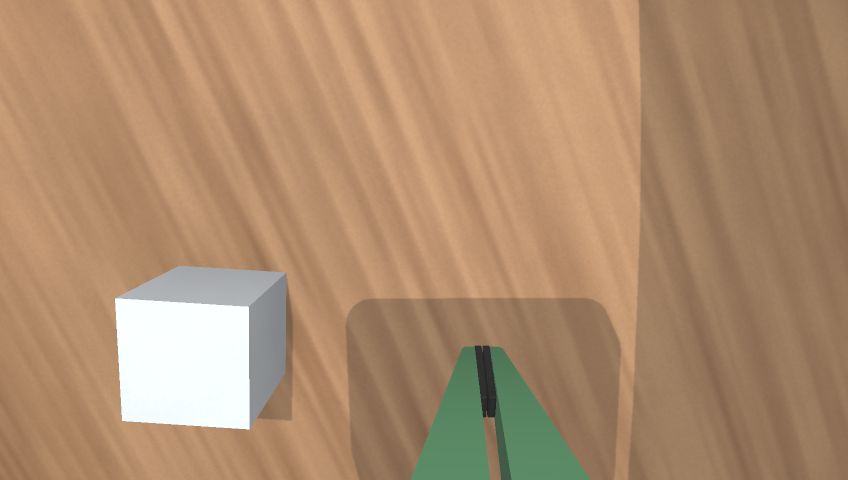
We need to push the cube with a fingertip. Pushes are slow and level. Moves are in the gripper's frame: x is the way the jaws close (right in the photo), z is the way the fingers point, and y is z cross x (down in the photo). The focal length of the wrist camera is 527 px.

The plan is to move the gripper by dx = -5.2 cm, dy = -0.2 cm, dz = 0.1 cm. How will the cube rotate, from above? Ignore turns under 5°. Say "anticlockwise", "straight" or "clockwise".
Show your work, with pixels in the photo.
The push goes from [481, 354] to [245, 341].
In the photo, it goes mostly left.
The center of mass is at [211, 340].
The push's line passes through the center of mass.
Pushing left, through the center of mass, slides it with almost no turn.
Answer: straight
